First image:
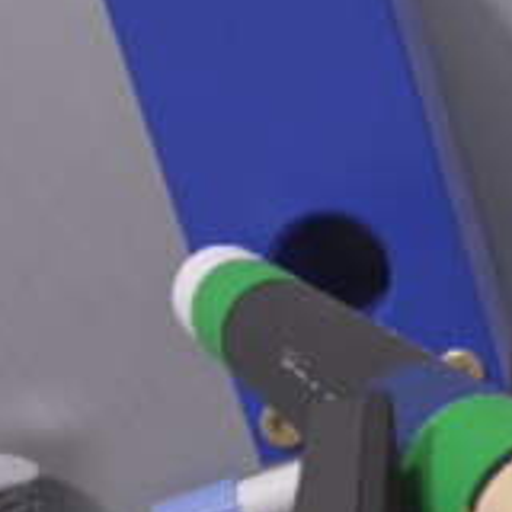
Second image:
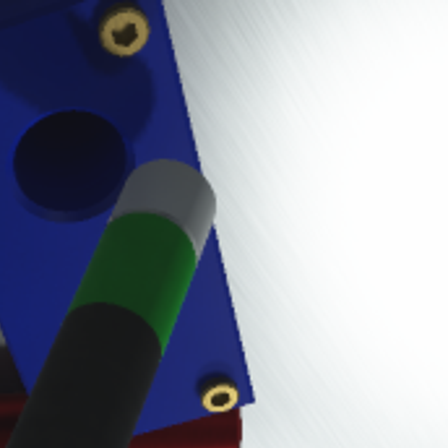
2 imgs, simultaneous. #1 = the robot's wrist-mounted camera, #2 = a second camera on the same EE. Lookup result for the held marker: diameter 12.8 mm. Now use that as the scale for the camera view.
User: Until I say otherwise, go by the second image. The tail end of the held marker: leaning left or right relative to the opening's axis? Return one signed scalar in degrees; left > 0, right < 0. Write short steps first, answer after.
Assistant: Leading end at (171, 197)
30 mm back along its center line: (110, 343)
If it were straight, that would be at (205, 343)
The difference has a component of 93.2 px left
At about 8.38 px/mm, that's 93.2 / 8.38 = 11.1 mm
Its tail end leans asin(11.1 / 30) = 22° that way, so its leading end points right
So: 22
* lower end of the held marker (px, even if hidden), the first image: (222, 295)
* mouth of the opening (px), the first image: (330, 277)
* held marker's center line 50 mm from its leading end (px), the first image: (325, 368)
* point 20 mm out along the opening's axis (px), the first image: (311, 307)
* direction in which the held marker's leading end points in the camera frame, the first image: [-0.32, -0.19, 0.93]
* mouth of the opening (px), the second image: (70, 167)
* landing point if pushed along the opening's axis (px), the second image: (162, 158)
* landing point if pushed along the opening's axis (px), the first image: (234, 281)
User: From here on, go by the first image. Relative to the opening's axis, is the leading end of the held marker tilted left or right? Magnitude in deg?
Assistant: left, 22°
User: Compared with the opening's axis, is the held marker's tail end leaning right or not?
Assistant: yes
